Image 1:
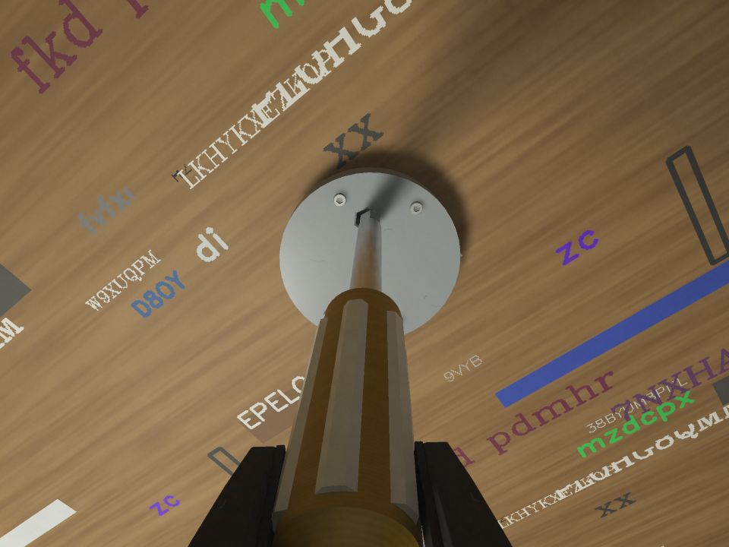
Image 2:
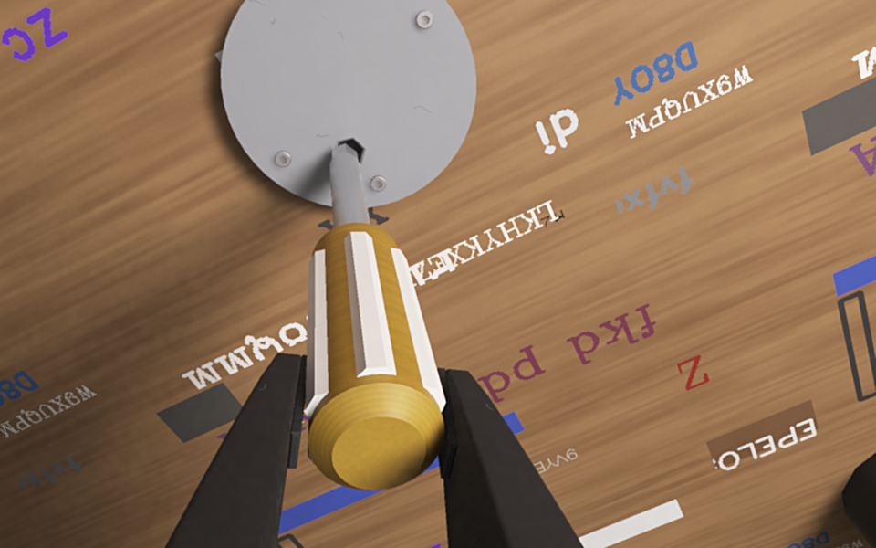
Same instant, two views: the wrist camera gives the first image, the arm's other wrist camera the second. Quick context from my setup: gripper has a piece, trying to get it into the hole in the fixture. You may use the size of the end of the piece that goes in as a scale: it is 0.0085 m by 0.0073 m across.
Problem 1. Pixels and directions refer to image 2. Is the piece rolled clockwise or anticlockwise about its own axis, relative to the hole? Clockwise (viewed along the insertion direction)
anticlockwise

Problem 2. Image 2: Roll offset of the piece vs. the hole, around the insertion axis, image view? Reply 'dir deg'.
ccw 7

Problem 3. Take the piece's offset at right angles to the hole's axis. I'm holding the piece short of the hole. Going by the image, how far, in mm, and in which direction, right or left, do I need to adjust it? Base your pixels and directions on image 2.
1.5 mm, right

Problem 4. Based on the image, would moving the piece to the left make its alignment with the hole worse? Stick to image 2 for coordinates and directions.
Yes

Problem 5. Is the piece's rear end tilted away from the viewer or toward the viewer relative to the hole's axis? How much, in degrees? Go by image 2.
toward, 2°

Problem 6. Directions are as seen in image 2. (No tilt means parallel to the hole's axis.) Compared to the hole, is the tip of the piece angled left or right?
Left.

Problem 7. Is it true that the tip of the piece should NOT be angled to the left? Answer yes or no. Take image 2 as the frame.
yes
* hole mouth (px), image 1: [366, 219]
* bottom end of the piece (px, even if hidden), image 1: [370, 220]
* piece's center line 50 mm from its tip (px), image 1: [366, 277]
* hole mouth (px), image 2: [349, 153]
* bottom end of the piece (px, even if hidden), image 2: [343, 156]
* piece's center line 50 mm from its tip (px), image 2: [351, 219]
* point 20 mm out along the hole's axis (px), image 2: [347, 176]
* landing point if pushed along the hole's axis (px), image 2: [343, 154]
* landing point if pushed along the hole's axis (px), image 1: [370, 218]

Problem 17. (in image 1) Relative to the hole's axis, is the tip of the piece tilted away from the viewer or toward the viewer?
toward

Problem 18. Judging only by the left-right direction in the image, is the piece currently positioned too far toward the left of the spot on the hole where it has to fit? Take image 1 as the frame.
No

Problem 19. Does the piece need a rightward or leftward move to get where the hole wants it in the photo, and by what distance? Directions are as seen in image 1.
Leftward, 1.6 mm
